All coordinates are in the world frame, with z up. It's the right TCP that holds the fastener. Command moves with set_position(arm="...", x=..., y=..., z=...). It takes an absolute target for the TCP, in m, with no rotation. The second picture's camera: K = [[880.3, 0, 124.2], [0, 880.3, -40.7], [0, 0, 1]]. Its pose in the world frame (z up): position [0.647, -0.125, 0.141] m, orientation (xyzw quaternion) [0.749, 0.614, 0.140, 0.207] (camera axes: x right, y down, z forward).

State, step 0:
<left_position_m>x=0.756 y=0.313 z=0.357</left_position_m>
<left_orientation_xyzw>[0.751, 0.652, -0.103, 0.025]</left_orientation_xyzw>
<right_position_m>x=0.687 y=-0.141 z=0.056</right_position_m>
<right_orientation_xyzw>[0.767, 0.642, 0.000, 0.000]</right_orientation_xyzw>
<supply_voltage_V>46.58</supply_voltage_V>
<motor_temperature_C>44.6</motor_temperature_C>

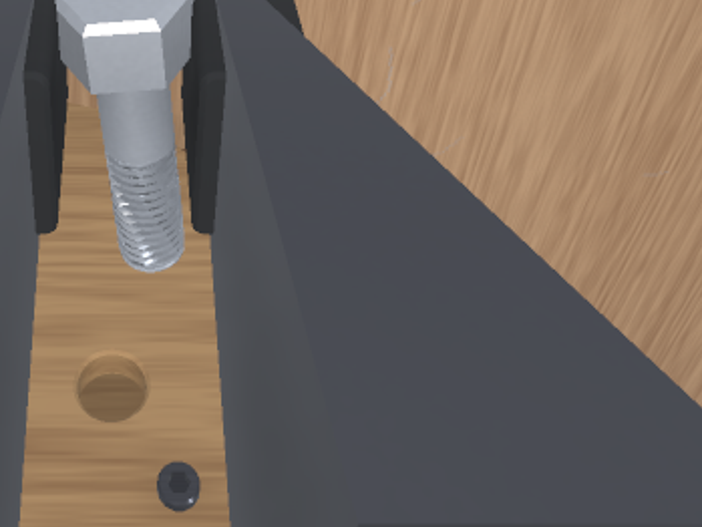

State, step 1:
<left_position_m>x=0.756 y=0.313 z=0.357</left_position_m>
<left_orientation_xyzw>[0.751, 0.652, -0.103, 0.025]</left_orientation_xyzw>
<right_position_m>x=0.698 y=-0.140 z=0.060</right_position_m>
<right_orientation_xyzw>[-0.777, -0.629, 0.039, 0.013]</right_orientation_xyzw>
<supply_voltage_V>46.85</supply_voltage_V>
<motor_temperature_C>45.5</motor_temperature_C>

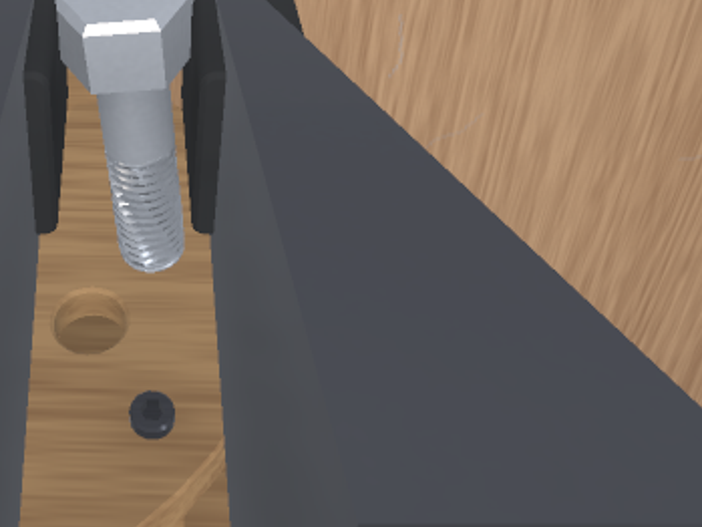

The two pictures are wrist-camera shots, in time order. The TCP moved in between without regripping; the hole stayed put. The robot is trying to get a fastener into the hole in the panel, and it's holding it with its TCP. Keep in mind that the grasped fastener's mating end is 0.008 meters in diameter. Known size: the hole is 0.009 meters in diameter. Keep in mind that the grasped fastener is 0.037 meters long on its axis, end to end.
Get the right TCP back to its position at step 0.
set_position(arm="right", x=0.687, y=-0.141, z=0.056)

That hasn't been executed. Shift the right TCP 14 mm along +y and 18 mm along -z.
set_position(arm="right", x=0.698, y=-0.126, z=0.042)
